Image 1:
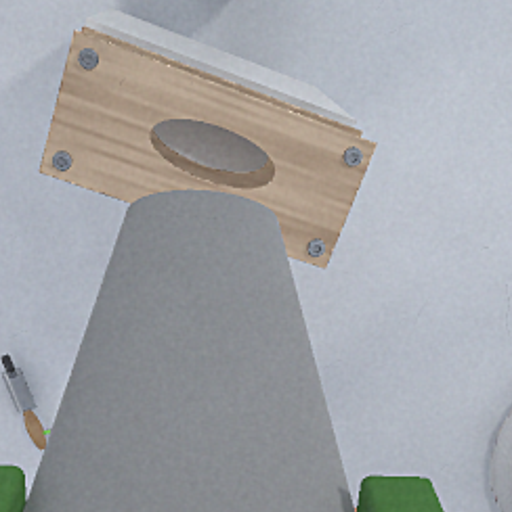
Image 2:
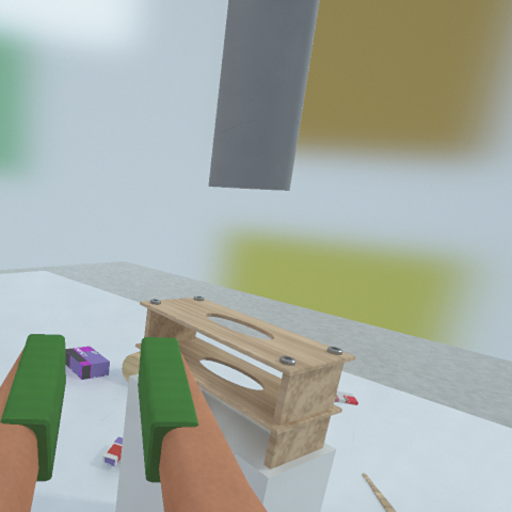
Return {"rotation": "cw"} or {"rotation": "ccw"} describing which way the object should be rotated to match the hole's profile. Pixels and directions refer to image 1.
{"rotation": "cw"}
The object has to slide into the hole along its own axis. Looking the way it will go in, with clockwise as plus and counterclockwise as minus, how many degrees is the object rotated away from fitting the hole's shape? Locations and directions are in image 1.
-15.5°
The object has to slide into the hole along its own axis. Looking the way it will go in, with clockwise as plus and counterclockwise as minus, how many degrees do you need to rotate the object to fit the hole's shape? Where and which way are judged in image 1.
+15.5°
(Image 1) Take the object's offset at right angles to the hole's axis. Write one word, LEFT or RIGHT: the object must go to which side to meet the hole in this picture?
RIGHT
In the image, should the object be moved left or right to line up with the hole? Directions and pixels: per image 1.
Right
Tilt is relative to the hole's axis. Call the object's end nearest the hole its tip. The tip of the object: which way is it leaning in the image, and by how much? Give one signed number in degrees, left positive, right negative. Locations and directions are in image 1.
-1.6°
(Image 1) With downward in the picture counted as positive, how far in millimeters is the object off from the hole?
+4.0 mm
